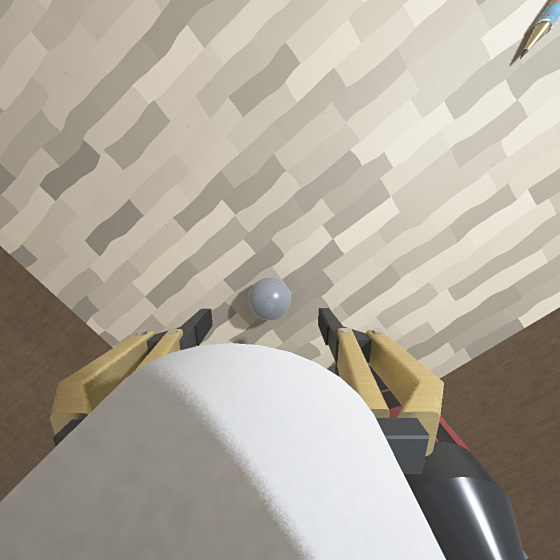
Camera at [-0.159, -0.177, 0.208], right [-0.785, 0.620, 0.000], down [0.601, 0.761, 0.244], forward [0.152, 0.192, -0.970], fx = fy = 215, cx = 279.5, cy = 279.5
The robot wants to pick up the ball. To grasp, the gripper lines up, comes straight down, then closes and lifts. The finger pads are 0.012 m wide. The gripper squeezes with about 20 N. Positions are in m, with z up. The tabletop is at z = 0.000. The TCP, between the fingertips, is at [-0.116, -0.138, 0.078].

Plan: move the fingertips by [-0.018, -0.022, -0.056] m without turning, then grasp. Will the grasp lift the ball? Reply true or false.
false

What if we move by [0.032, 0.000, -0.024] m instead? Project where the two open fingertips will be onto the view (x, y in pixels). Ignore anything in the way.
[191, 327] and [279, 327]

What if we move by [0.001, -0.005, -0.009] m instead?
[210, 307] and [310, 306]

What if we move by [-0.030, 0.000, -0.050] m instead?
[255, 272] and [336, 272]

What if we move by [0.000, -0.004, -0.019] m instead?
[216, 302] and [310, 301]

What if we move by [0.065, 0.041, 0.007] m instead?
[181, 416] and [279, 416]

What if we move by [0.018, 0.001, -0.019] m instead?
[203, 321] and [295, 320]

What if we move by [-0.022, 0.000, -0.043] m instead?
[247, 280] and [330, 280]

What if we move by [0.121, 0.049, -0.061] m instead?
[176, 393] and [242, 392]
